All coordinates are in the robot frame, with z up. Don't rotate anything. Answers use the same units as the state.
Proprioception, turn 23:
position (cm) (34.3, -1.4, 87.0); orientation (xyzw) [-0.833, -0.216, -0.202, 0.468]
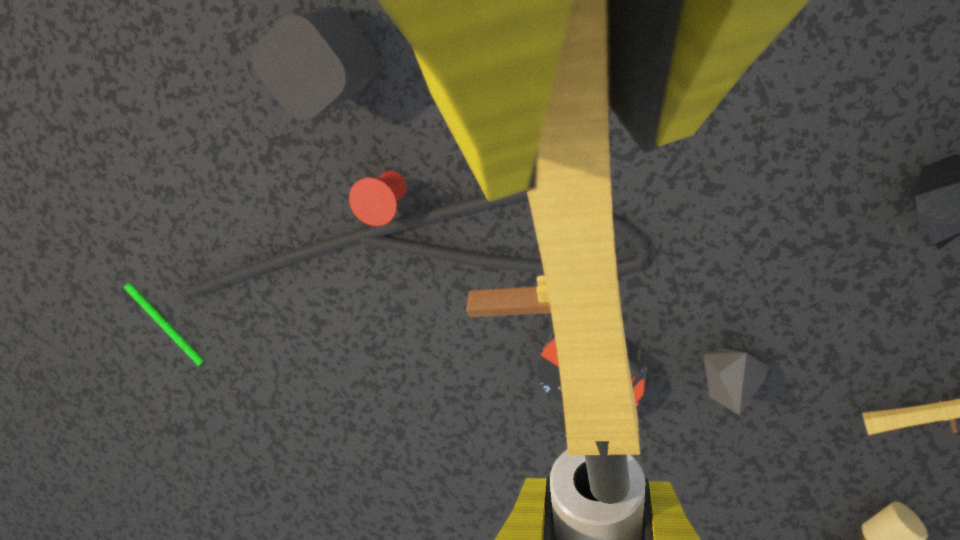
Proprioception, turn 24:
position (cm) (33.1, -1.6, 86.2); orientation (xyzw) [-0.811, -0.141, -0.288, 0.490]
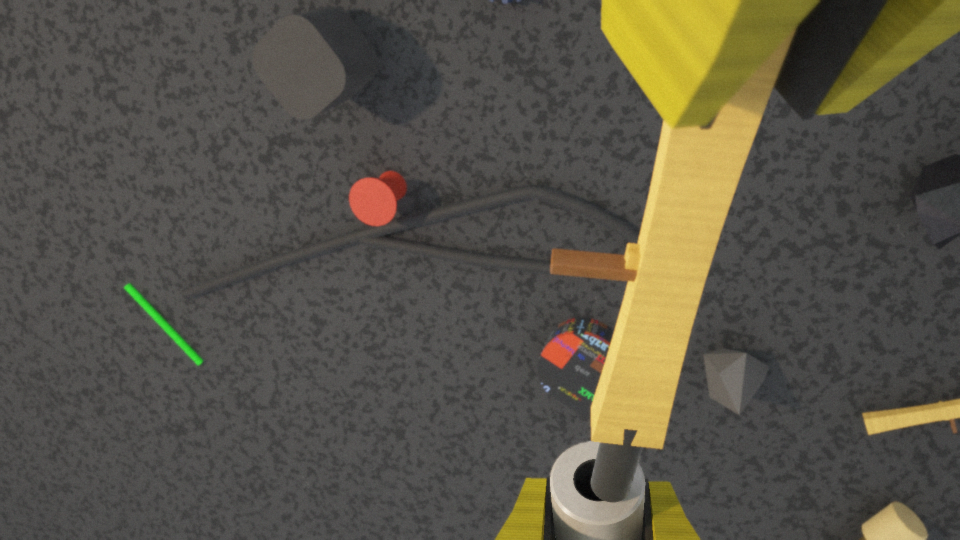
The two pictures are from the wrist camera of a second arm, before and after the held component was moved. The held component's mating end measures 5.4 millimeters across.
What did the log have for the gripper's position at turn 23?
(34.3, -1.4, 87.0)
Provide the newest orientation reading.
[-0.811, -0.141, -0.288, 0.490]
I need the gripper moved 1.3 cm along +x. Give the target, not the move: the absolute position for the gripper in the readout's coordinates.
(34.4, -1.6, 86.2)
